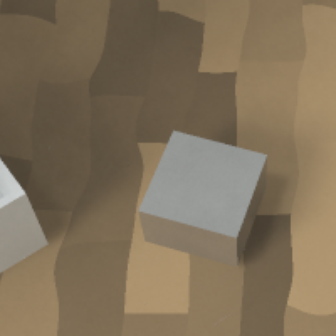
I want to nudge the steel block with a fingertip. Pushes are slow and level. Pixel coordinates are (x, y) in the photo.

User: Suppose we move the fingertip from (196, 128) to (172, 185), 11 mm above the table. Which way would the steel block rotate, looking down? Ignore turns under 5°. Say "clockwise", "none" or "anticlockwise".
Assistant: anticlockwise
